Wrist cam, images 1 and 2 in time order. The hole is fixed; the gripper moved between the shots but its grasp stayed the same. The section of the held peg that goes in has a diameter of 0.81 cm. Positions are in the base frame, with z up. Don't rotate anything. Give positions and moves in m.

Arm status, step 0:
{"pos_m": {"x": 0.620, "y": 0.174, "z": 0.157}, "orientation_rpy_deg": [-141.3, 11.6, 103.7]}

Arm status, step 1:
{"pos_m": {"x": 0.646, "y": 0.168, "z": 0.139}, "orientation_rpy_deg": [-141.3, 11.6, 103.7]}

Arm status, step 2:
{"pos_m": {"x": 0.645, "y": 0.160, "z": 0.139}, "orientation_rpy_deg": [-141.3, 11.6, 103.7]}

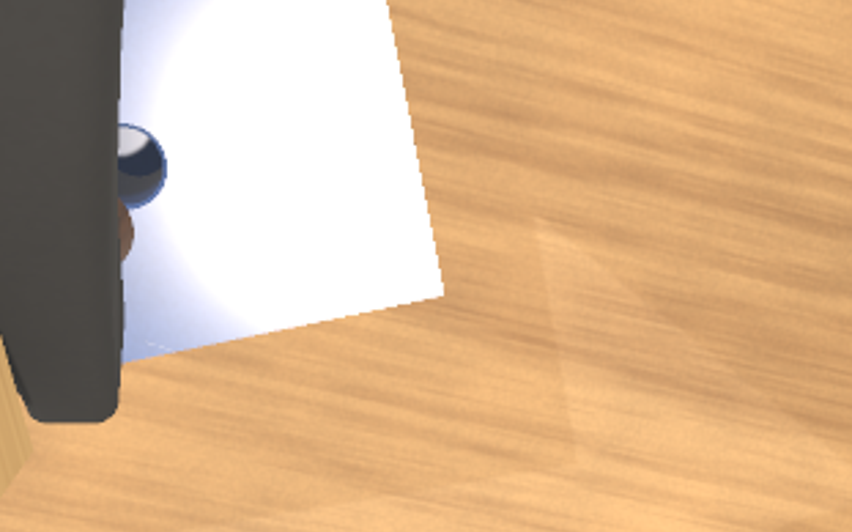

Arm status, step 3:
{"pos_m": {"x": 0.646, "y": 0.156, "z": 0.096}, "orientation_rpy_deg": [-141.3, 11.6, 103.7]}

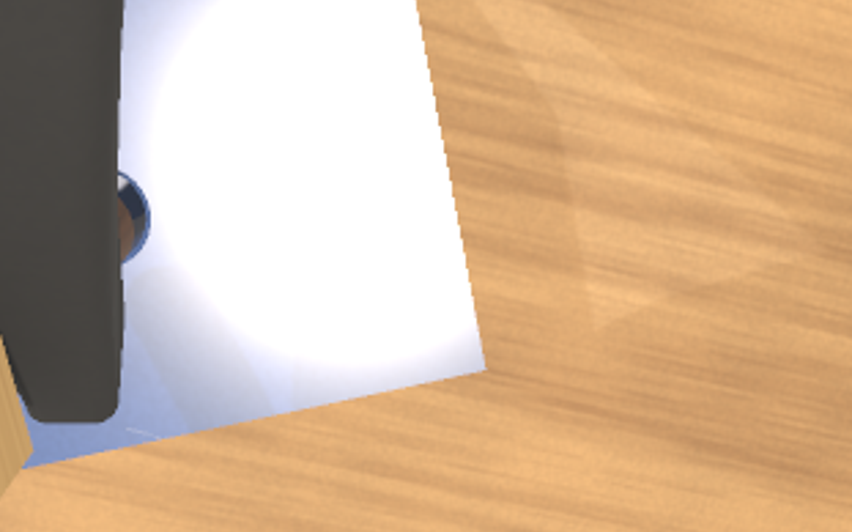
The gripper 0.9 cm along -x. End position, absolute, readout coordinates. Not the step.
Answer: {"x": 0.637, "y": 0.156, "z": 0.096}
